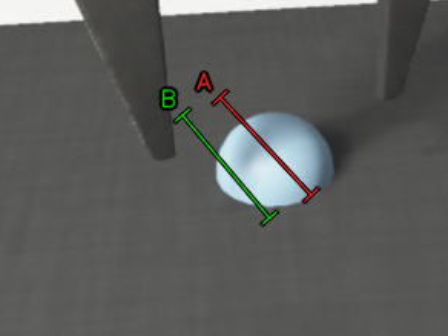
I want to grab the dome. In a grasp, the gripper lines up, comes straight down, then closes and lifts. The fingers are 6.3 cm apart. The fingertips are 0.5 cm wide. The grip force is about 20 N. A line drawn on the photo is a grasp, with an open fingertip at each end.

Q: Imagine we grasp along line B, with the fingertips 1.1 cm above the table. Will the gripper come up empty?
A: Yes.
